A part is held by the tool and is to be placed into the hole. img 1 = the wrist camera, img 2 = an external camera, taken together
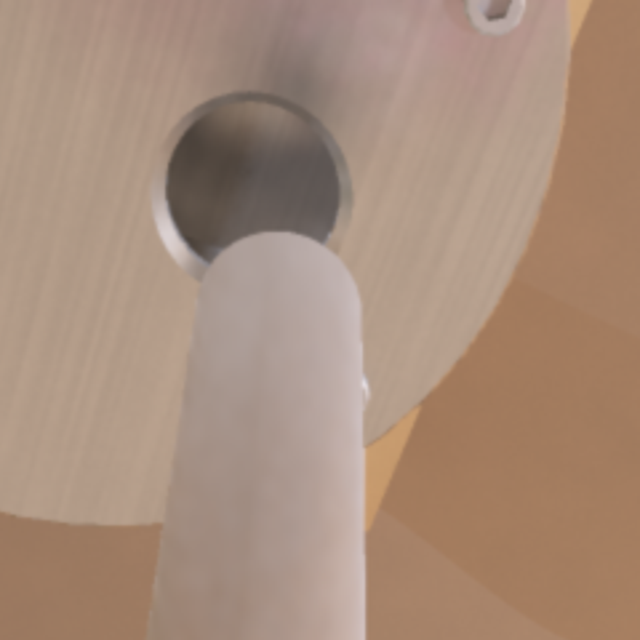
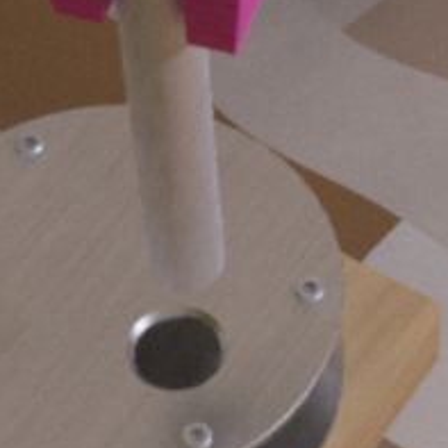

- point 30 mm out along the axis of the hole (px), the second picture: x=168, y=266
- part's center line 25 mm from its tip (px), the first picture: x=271, y=428
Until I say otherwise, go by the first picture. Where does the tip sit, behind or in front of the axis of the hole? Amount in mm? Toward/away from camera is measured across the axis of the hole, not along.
1 mm in front
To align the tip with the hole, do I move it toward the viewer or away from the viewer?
away
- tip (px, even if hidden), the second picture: x=186, y=266
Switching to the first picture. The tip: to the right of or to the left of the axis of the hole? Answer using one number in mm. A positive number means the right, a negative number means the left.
4
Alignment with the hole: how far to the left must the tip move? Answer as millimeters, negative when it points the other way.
4
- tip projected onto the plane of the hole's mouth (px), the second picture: x=194, y=348
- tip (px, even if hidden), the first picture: x=279, y=306
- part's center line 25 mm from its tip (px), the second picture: x=179, y=194
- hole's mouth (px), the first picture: x=252, y=199
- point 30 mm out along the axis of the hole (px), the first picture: x=240, y=311
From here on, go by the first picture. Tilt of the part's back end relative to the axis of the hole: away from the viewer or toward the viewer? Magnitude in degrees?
1° away
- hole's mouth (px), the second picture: x=176, y=347
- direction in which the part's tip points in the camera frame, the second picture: [-0.01, 0.62, 0.79]
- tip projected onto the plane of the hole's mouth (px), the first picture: x=287, y=193
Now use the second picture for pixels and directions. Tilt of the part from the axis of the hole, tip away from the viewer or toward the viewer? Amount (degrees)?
1° away
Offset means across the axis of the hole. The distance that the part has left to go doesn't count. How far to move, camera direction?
1 mm away from the camera.
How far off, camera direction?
1 mm too close to the camera.
